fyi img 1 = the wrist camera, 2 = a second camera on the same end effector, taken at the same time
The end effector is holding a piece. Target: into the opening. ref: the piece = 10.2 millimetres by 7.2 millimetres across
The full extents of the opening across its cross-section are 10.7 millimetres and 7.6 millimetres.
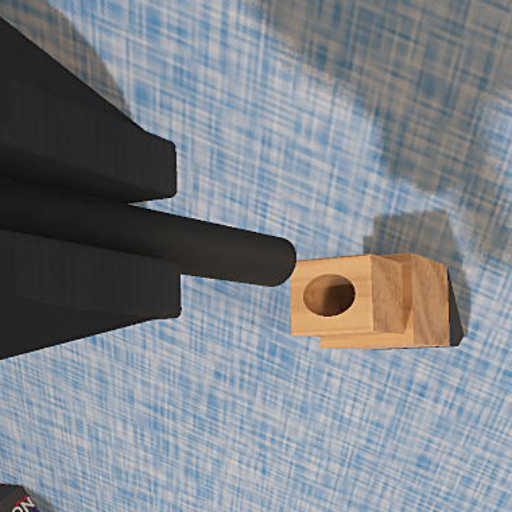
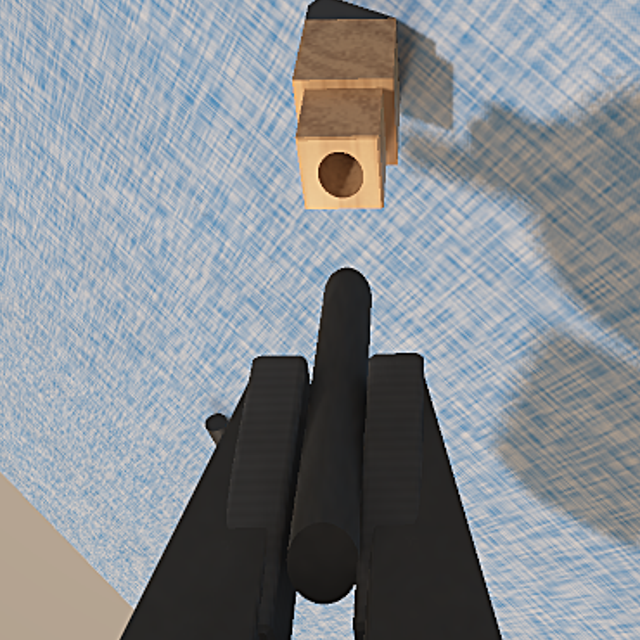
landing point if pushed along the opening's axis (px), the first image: (349, 279)
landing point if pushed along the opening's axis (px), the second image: (357, 193)
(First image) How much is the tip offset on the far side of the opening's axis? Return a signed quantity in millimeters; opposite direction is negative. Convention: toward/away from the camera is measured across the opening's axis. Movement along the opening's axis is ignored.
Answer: -4
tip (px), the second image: (347, 297)
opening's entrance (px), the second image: (340, 175)
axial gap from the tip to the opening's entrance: 21 mm
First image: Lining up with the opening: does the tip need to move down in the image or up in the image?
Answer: down
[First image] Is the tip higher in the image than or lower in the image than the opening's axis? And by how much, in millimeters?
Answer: higher, 3 mm
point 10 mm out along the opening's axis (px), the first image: (294, 289)
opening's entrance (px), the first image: (328, 295)
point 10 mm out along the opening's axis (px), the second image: (335, 221)
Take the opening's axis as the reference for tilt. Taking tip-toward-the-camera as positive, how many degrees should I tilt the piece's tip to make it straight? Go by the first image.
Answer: -18 degrees
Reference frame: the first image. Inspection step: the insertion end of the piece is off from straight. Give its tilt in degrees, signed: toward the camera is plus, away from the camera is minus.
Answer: 18°
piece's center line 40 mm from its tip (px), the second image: (325, 539)
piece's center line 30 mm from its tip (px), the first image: (30, 219)
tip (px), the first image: (274, 262)
